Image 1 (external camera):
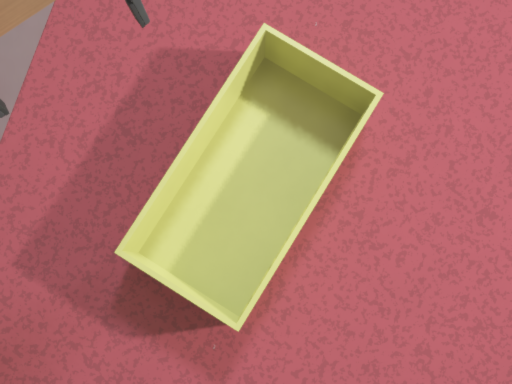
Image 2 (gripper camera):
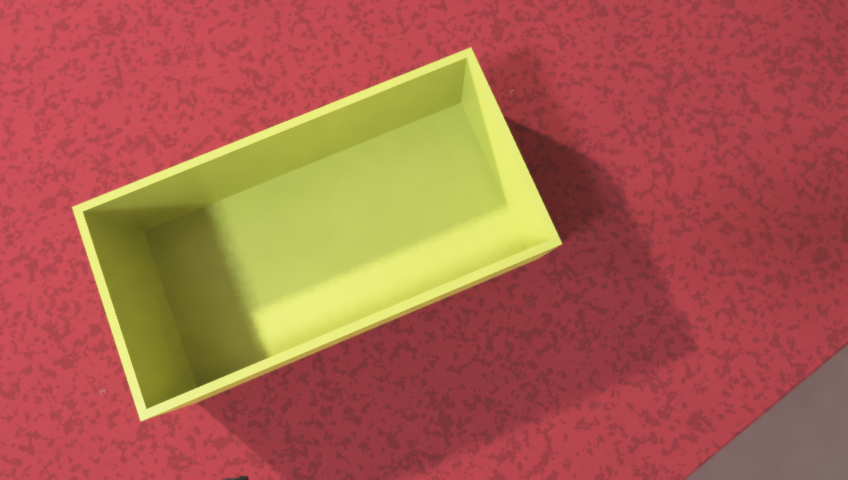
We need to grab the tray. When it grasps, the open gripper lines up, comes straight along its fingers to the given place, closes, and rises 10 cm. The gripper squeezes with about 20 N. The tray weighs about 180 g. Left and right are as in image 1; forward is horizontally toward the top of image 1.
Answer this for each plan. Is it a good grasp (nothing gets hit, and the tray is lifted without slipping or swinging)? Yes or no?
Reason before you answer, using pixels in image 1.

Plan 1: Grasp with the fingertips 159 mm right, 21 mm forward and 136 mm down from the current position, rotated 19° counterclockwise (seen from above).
Open fingertips: [302, 144] and [363, 63]
Their height above the table: 40 mm
Way in: clear.
The fingers overlap it by 22 mm from their tips.
Width at the pads: 4 mm
Once gripped, the pads press on it head-on.
Weight: about 180 g
Center of mass: [252, 179]
The pads can hold that.
Answer: Yes
